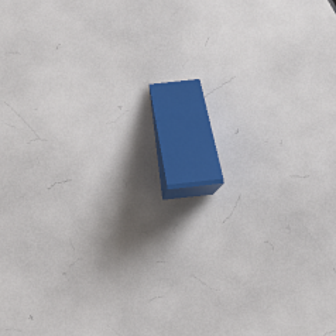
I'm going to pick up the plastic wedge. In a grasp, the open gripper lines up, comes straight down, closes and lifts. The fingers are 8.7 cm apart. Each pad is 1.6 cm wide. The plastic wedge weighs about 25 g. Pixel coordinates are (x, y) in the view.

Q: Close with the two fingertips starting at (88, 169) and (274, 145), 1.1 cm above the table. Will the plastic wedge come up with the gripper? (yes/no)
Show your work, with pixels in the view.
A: Way in: clear.
The fingers overlap it by 2.1 cm from their tips.
Width at the pads: 2.3 cm
Once gripped, the pads press on it head-on.
Weight: about 25 g
Center of mass: (185, 150), 0.3 cm horizontally from the middle of where it's gripped
The pads can hold that.
Answer: yes
